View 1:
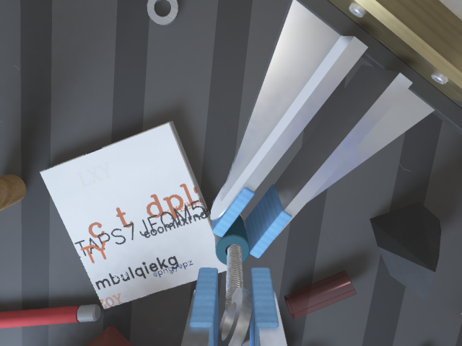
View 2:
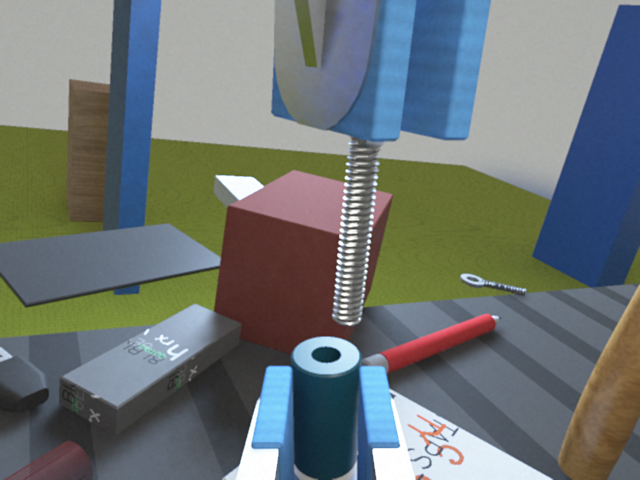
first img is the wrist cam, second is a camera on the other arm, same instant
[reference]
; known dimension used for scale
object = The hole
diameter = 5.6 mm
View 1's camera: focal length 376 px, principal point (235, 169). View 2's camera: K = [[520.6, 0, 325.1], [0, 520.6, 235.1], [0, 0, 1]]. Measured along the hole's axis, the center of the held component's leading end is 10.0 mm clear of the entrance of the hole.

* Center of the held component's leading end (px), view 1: (234, 250)
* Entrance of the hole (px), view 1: (232, 251)
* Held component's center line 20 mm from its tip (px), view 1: (234, 283)
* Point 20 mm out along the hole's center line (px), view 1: (237, 281)
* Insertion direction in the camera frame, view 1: [-0.08, -0.28, 0.96]
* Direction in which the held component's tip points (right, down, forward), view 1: [0.00, -0.27, 0.96]
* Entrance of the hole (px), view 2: (326, 354)
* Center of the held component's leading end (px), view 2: (346, 319)
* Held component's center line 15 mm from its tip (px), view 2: (355, 234)
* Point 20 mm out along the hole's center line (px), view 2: (327, 253)
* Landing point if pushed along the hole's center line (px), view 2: (345, 369)
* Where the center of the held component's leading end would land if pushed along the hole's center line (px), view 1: (232, 236)
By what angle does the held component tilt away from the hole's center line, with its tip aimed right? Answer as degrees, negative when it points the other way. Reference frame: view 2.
-4
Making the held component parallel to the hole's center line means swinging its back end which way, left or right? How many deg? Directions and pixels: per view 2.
4 degrees left
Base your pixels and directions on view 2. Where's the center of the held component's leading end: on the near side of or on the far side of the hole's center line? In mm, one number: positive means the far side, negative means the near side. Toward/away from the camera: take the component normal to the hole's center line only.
-4.6
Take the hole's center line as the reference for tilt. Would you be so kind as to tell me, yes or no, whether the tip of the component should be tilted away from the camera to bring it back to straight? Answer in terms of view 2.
Yes
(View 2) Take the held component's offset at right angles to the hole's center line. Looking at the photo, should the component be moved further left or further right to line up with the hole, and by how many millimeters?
Further left, 3.4 mm
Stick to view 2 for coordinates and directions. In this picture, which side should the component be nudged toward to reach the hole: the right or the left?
It should be nudged toward the left.
